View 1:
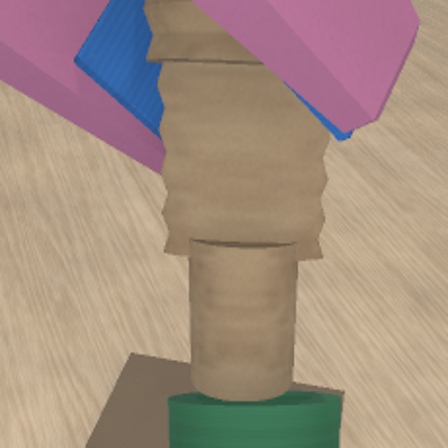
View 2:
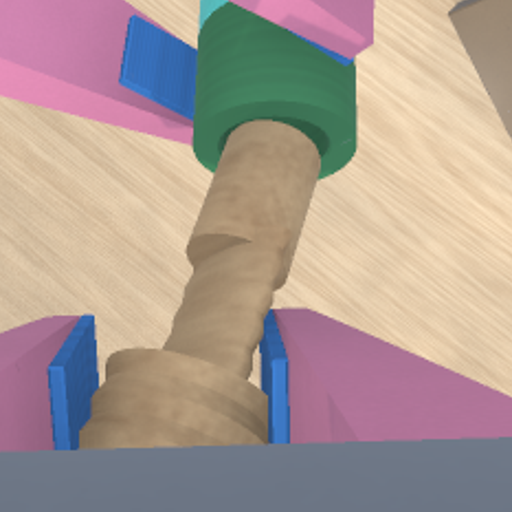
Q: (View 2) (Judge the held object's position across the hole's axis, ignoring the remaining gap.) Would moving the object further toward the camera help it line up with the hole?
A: No
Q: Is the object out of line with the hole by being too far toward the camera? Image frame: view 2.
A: Yes
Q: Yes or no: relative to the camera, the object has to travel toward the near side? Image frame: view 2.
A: No
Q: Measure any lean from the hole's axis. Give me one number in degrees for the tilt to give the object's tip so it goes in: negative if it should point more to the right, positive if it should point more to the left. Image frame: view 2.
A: +14.4°
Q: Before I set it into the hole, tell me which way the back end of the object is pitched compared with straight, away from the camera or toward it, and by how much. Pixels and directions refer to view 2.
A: Toward the camera by 9.3°
